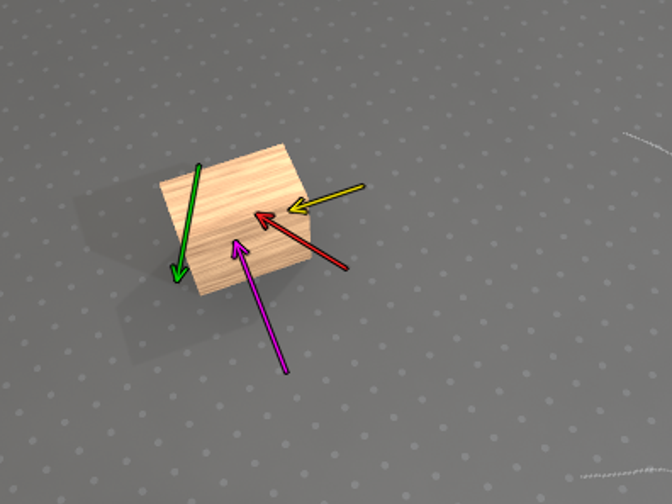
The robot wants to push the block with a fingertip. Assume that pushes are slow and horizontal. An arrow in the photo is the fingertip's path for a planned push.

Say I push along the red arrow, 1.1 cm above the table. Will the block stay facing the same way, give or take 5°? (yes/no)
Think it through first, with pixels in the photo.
The push goes from (346, 268) to (257, 214).
In the photo, it goes mostly left.
The center of mass is at (240, 222). Projected to the push's height, it's at (242, 235).
The push's line passes above the center of mass.
Pushing left, above the center of mass, turns it counterclockwise.
Answer: no
